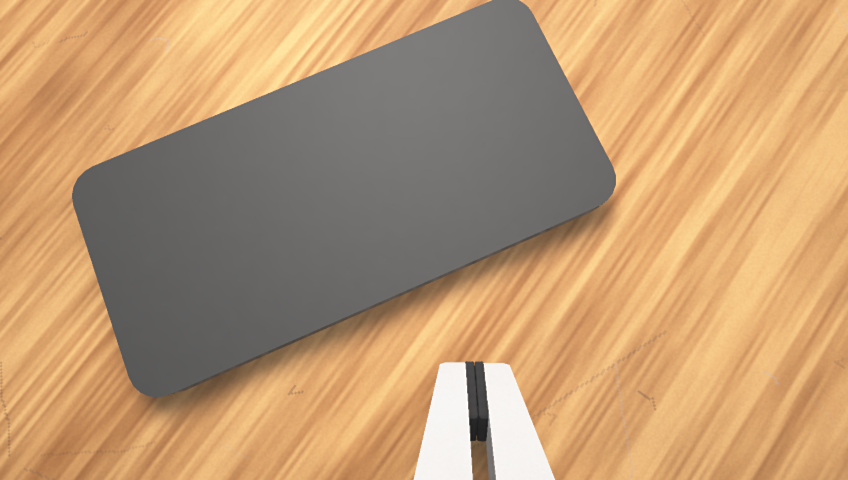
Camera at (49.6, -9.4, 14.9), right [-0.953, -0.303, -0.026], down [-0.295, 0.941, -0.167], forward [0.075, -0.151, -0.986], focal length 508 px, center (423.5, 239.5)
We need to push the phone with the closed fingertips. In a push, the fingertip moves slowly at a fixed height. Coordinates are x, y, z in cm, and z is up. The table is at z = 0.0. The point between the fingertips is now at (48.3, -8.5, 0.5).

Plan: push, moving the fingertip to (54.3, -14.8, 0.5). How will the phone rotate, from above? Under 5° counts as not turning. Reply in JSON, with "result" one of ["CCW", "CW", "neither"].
{"result": "CCW"}
